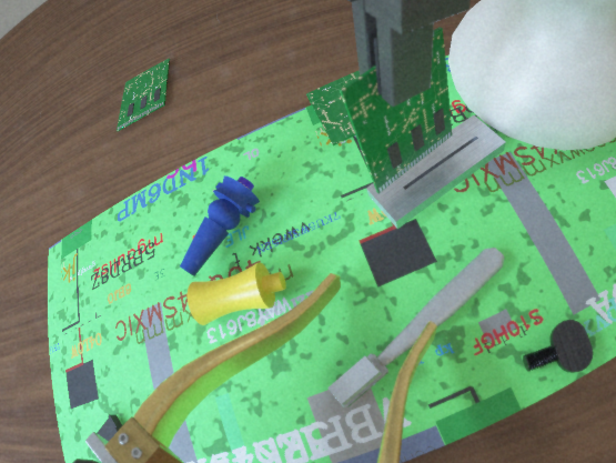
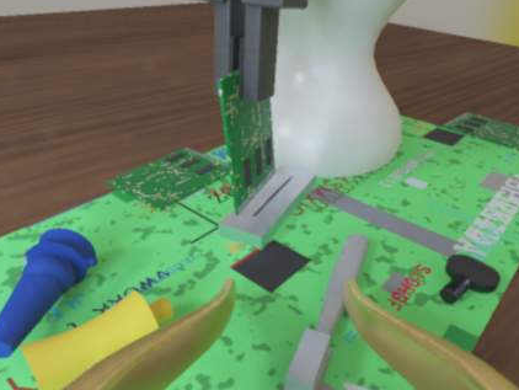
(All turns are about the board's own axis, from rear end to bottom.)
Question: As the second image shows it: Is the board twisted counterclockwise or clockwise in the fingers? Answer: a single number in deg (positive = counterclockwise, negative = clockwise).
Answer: 4
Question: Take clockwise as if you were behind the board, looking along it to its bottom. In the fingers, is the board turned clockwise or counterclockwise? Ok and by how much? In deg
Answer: counterclockwise, 4 degrees
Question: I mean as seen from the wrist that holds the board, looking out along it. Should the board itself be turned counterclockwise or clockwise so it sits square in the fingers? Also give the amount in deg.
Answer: clockwise, 4 degrees
